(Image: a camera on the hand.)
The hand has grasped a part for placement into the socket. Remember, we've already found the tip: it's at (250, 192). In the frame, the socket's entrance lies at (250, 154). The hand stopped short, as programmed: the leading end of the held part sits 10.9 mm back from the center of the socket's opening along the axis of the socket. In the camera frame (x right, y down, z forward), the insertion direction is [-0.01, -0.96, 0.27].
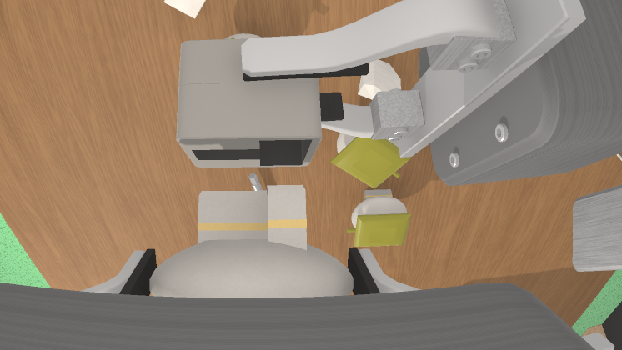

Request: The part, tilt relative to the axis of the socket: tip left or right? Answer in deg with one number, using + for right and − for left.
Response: 0.0
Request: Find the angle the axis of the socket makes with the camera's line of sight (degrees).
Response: 77.1
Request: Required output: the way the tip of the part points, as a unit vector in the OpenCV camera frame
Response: [-0.01, -0.96, 0.27]
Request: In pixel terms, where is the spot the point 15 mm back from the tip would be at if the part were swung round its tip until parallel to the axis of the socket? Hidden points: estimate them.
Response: (251, 246)
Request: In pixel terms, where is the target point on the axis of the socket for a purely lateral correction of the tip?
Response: (250, 192)
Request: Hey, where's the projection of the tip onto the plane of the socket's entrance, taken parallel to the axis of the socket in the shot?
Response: (250, 154)
